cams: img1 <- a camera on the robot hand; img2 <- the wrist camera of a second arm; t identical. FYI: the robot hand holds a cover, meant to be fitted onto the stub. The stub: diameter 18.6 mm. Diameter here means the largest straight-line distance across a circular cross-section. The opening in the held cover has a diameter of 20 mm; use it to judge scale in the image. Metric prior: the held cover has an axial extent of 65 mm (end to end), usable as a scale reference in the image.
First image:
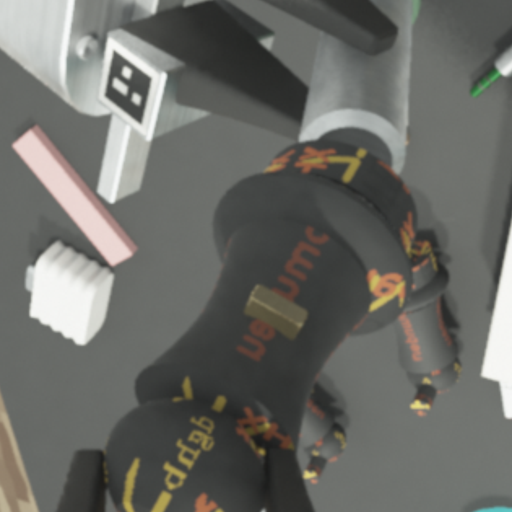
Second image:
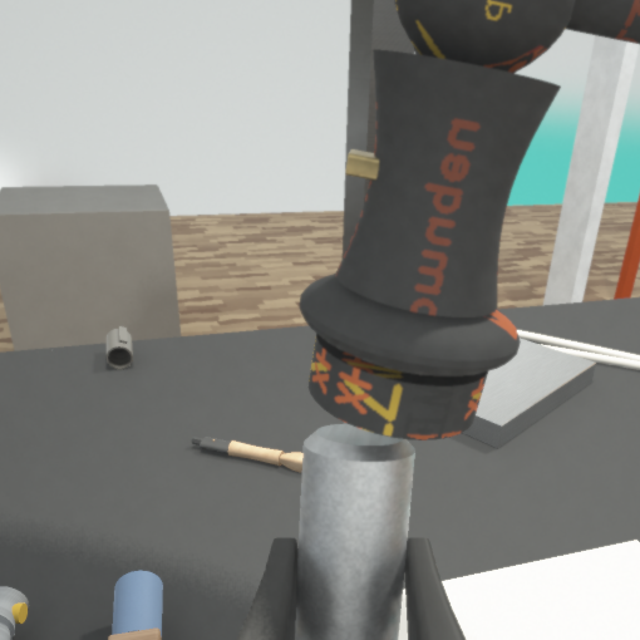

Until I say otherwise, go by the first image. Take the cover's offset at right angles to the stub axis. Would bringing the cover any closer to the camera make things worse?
No

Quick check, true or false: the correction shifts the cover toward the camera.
True

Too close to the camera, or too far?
Too far.

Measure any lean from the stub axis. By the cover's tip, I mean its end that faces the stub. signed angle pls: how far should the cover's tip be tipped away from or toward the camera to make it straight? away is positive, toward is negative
+2.8°

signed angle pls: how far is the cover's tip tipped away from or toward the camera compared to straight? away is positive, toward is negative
-2.8°

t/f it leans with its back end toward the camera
false

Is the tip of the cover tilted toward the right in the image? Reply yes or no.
yes

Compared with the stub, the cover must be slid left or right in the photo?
Right

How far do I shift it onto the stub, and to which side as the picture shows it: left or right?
0.8 mm to the right
